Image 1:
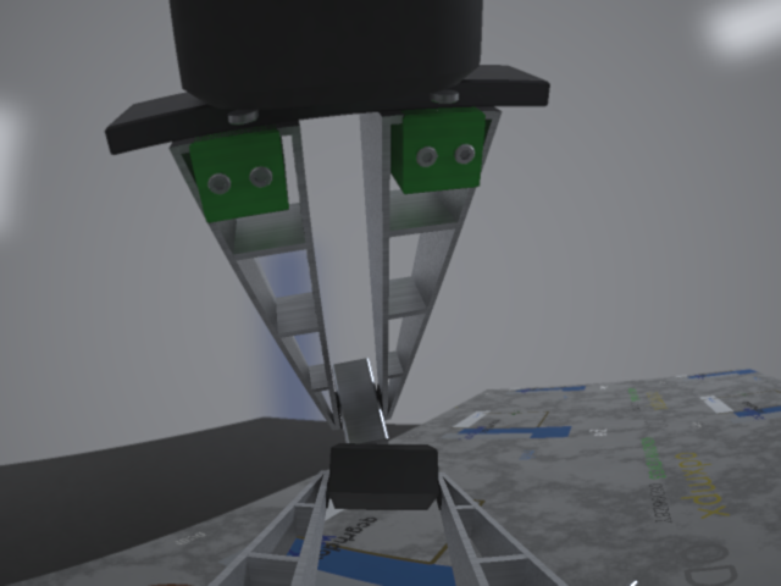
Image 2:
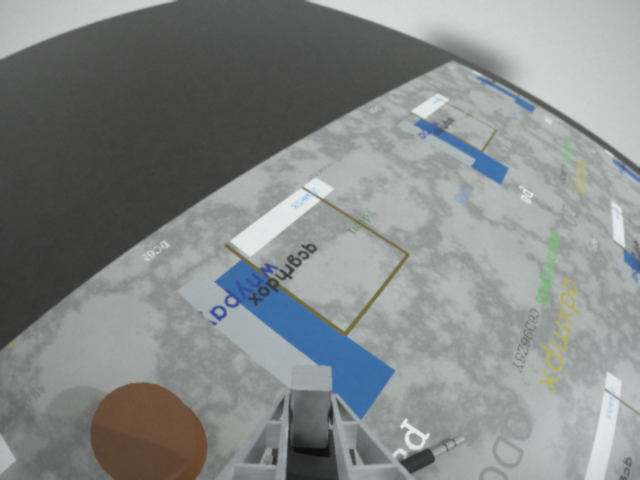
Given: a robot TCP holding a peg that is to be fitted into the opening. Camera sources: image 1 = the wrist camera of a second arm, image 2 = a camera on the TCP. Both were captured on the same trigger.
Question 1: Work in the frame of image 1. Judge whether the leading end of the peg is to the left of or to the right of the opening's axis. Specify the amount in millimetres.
Left, 1.9 mm
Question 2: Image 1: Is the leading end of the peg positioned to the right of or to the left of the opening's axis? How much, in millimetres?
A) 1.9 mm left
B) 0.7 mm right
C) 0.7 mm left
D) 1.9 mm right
A
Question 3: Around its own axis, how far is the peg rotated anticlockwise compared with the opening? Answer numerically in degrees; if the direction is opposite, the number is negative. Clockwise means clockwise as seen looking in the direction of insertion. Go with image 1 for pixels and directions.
-1.9
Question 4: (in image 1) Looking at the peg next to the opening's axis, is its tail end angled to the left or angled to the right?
Left
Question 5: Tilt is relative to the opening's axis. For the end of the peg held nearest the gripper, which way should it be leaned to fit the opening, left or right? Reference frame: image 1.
right
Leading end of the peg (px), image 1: (368, 447)
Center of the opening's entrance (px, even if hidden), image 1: (373, 456)
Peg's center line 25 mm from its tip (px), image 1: (353, 381)
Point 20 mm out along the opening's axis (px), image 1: (374, 402)
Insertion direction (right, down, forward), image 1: [0.00, 0.79, -0.61]
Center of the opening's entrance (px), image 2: (311, 441)
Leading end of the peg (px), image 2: (309, 434)
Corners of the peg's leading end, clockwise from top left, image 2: (292, 421), (326, 422), (327, 448), (290, 446)
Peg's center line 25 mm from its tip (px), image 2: (311, 387)
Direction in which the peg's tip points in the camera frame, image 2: [-0.04, 0.95, 0.31]
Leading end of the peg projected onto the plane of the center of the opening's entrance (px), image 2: (306, 439)
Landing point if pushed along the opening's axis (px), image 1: (368, 457)
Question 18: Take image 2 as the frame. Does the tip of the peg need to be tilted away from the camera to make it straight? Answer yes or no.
no
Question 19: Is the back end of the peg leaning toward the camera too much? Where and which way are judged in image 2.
Yes
